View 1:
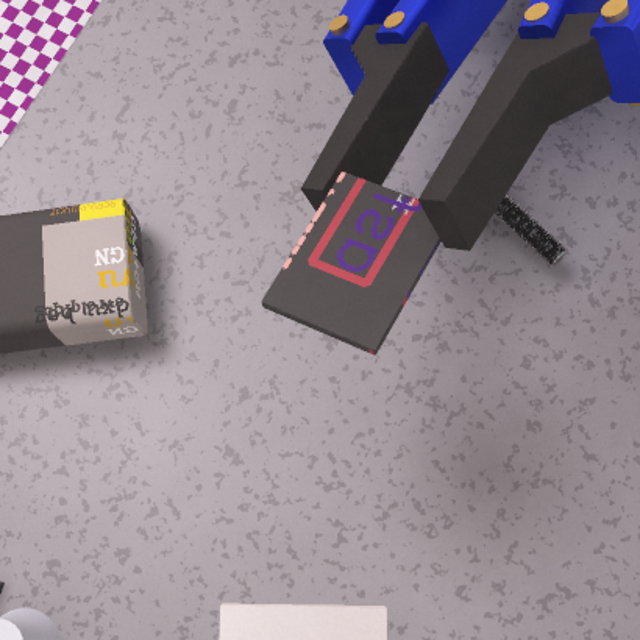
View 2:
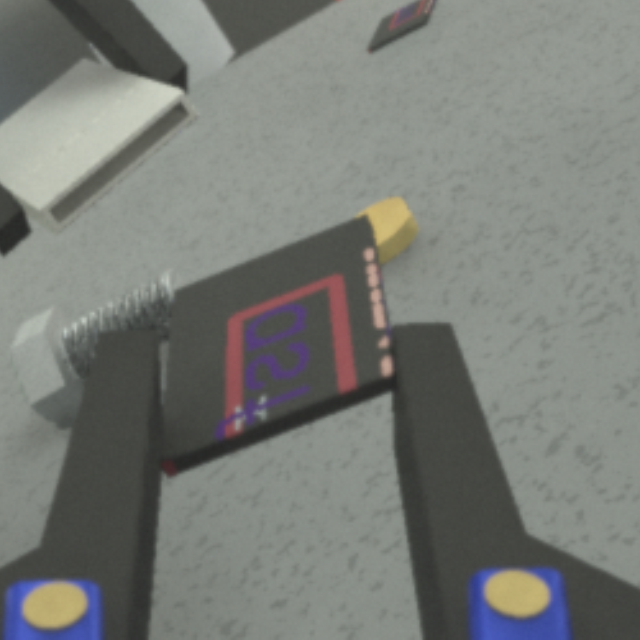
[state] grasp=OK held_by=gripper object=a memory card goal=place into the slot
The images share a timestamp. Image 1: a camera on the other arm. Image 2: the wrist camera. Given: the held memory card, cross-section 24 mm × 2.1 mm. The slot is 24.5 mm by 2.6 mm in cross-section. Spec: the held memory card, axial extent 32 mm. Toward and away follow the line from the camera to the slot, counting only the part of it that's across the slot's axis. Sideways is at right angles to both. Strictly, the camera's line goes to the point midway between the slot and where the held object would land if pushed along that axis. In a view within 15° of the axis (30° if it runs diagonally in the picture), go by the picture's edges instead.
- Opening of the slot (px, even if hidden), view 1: (303, 606)
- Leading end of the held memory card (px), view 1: (317, 328)
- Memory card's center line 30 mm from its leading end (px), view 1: (392, 202)
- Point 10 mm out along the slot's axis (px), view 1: (304, 546)
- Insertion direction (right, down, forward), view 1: [-0.02, 0.95, -0.32]
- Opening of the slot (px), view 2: (120, 161)
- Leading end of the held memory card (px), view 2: (273, 258)
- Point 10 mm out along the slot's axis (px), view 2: (145, 173)
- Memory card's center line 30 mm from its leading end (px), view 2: (278, 413)
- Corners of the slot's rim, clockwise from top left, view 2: (48, 210), (180, 100), (190, 114), (58, 224)
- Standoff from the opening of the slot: 51.2 mm
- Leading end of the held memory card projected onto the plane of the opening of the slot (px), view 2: (122, 181)
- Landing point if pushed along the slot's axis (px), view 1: (313, 609)

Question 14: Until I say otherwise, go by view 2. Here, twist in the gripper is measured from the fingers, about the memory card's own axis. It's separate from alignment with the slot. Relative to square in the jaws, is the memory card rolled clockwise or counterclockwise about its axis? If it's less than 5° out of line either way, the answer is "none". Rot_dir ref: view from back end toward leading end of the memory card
Counterclockwise

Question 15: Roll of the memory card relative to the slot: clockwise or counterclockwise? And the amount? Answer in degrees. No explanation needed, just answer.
Clockwise, 8°

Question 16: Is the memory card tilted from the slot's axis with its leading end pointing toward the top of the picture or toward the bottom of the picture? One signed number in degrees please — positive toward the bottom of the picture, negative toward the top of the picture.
-25

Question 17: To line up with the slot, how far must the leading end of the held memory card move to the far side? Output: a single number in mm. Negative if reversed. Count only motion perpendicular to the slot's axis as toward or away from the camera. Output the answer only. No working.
-1.6

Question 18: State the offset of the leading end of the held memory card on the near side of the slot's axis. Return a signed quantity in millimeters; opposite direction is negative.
-1.6

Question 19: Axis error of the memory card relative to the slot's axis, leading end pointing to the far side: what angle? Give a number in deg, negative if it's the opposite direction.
+14

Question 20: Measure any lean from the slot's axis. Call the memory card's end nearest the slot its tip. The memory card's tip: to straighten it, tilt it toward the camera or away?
Toward, by 14°.
